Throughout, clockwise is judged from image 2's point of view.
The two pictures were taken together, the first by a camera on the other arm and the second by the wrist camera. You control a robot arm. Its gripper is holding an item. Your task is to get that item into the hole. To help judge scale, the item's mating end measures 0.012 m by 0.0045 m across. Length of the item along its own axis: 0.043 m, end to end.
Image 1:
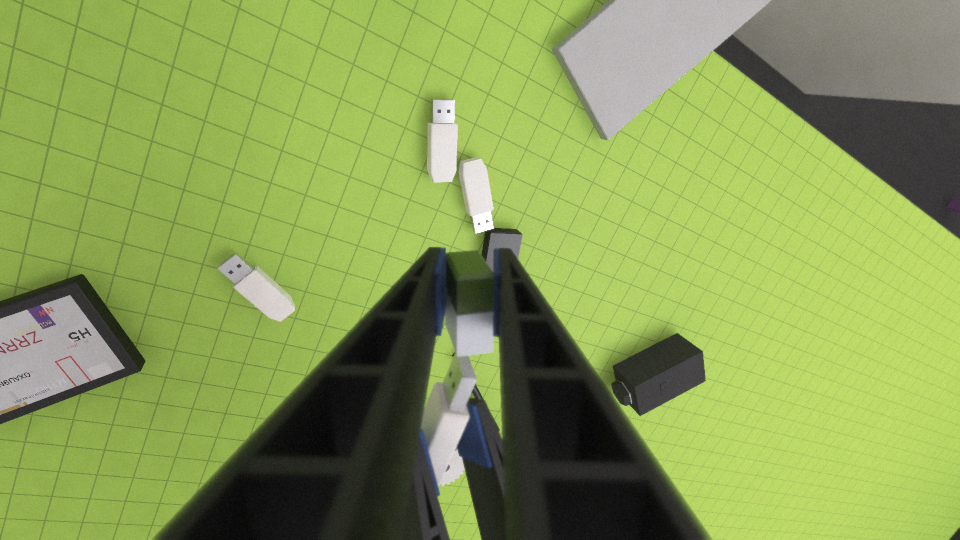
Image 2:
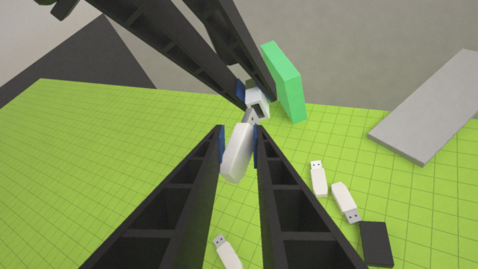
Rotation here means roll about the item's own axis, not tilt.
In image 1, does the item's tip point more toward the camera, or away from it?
Toward

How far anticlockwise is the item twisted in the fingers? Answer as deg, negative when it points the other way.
24
